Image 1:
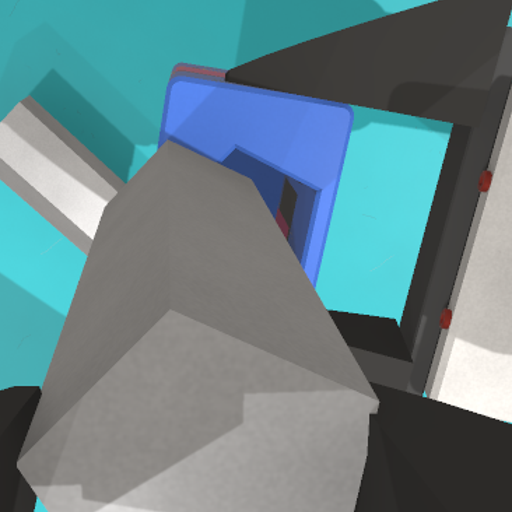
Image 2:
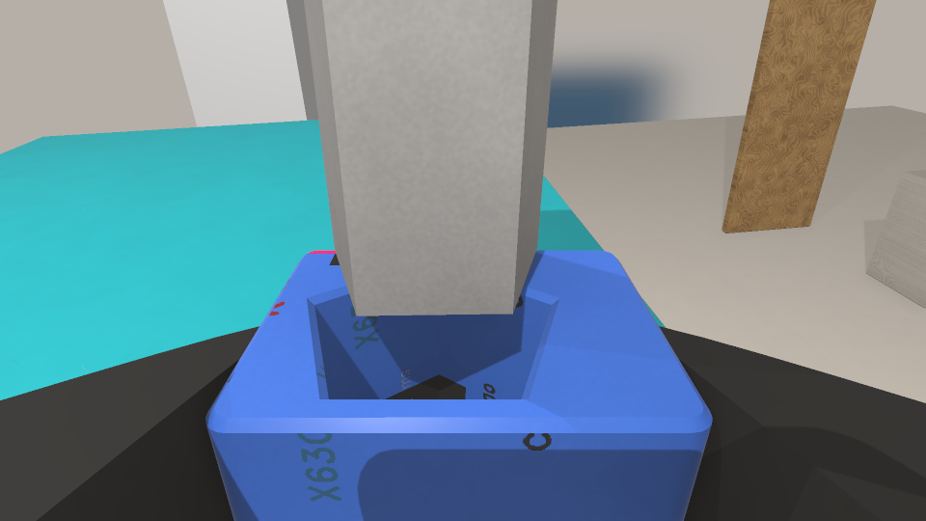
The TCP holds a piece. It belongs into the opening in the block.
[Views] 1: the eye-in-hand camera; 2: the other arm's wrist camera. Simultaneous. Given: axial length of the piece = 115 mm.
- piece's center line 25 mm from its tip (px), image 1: (184, 243)
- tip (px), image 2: (436, 263)
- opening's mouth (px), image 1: (246, 225)
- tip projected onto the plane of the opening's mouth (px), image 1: (182, 215)
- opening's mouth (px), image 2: (431, 320)
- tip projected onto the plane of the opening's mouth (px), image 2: (436, 268)
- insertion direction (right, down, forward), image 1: [0.01, -0.30, 0.95]
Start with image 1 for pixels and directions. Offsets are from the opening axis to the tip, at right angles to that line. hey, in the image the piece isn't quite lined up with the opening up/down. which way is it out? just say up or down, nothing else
up
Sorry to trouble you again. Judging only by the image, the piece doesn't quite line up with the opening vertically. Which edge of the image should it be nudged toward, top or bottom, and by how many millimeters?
Bottom, 2.6 mm
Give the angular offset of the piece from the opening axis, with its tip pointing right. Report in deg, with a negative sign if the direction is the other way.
-1
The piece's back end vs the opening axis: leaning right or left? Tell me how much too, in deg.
1° right
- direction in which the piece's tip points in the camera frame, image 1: [-0.01, -0.30, 0.95]
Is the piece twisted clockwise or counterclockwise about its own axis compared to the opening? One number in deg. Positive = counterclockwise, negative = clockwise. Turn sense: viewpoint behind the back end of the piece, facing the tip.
2
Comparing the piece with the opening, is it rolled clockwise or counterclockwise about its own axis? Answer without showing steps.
counterclockwise
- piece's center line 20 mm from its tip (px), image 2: (433, 146)
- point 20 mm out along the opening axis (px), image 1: (253, 247)
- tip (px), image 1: (182, 216)
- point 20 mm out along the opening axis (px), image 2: (427, 185)
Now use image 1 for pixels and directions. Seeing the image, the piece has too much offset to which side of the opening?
The left
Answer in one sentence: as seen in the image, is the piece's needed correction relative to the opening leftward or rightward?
Its needed correction is rightward.
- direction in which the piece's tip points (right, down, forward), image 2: [-0.01, 0.88, 0.48]
